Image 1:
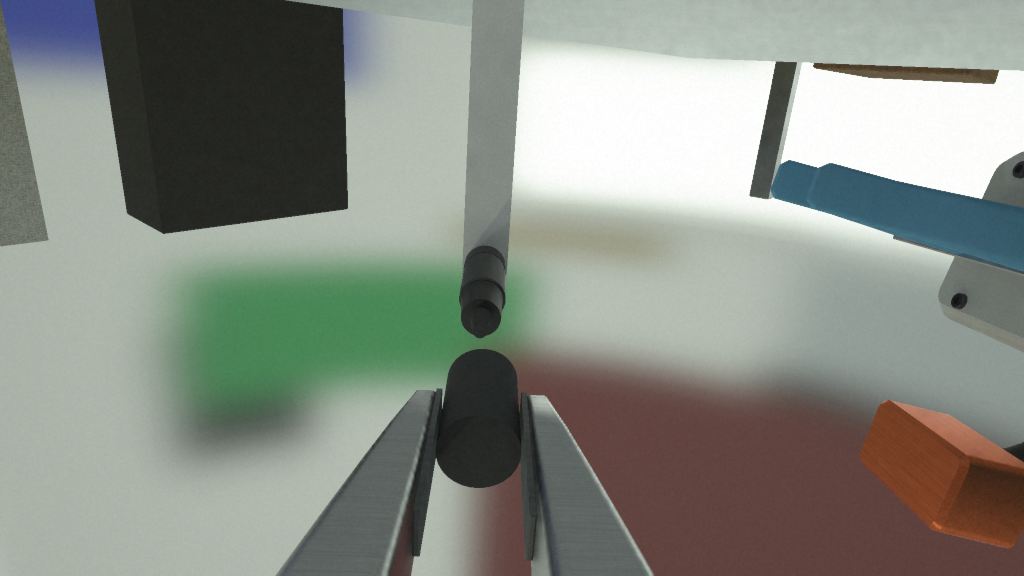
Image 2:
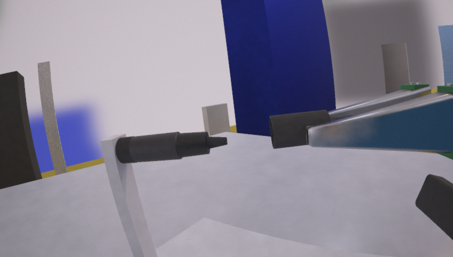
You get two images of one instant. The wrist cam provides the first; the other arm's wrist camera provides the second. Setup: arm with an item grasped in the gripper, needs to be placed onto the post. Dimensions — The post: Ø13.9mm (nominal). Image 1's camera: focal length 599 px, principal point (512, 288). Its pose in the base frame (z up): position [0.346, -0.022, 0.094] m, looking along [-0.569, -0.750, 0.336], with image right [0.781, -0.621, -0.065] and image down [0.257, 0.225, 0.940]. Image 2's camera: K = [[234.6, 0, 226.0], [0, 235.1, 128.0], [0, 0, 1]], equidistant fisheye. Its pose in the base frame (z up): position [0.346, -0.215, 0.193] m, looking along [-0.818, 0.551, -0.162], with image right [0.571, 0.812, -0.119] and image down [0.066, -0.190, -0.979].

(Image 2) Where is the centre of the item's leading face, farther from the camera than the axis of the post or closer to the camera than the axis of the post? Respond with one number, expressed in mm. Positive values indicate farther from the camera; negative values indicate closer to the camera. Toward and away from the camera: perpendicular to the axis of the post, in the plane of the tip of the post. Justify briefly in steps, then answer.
Image 2: leading end at (271, 132), post at (226, 140)
Image 1: leading end at (482, 379), post at (479, 331)
Let g be the gap along the axis, d the offset away from image 2's camera, and s the offset downward in image 2
s ≈ -2.1 mm
In image 2 it looks 24.4 mm out along the axis: 0.99 g + 0.1 d = 24.4
In image 1 it looks 1.5 mm across the axis (right is positive): -0.98 d + 0.19 s = 1.5
Solving: g = 24.8 mm, d = -1.9 mm
So: -1.9
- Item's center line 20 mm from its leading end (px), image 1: (480, 423)
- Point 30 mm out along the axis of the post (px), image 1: (476, 381)
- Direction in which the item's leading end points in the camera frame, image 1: [-0.02, -0.34, 0.94]
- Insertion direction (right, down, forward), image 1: [-0.02, -0.34, 0.94]
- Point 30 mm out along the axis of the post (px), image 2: (281, 135)
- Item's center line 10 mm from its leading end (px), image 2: (289, 130)
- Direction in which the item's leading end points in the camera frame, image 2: [-0.99, 0.11, 0.10]
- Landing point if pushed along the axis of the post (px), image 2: (226, 137)
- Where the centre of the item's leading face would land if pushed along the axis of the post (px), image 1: (484, 339)
